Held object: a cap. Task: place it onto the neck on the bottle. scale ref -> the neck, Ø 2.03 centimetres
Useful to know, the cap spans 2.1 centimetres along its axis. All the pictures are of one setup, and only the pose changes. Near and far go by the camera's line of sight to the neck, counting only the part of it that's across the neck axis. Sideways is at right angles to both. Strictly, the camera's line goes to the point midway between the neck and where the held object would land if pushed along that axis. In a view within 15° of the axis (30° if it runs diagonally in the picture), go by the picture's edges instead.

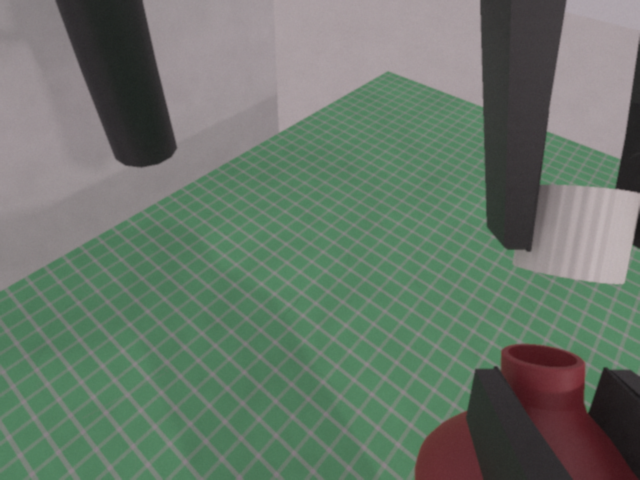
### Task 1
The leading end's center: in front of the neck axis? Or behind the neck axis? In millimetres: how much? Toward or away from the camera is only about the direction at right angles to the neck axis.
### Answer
in front, 3.0 mm
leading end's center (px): (564, 272)
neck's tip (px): (541, 355)

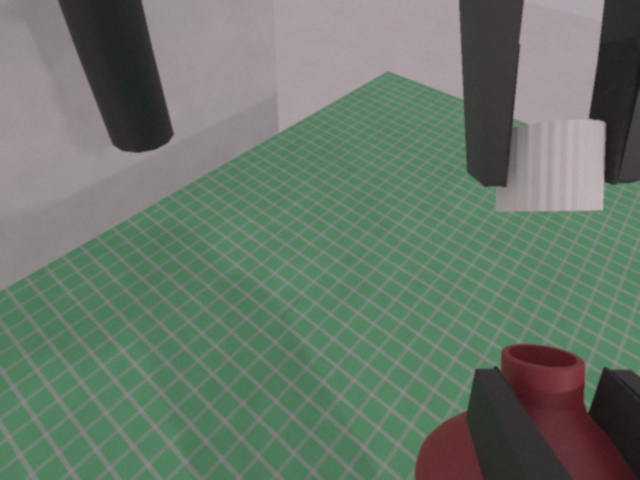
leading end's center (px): (546, 210)
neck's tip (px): (541, 355)

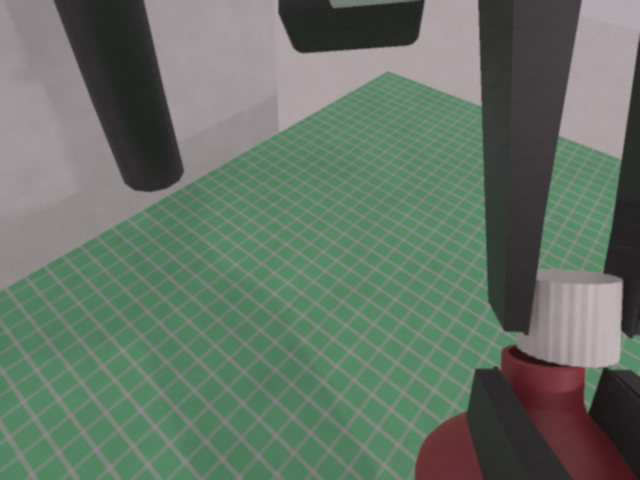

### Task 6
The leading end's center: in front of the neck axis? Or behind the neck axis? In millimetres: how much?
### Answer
behind, 7.1 mm
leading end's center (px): (564, 349)
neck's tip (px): (541, 355)
